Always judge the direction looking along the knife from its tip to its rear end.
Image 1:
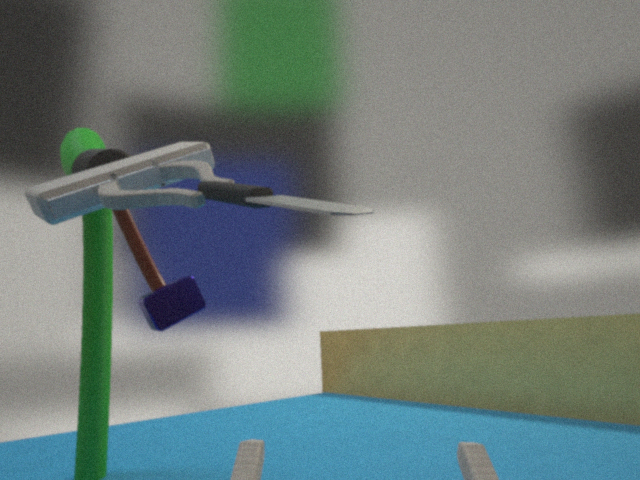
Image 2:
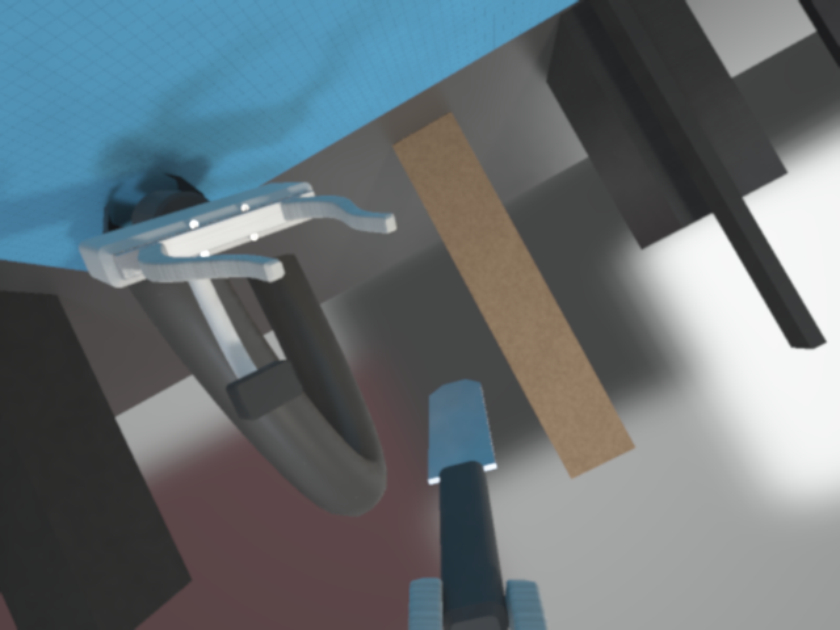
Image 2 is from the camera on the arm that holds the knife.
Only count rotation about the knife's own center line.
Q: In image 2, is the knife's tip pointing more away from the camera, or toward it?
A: away
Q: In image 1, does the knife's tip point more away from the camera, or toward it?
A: toward
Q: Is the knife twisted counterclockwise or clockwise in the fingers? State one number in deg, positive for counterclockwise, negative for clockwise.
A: -17
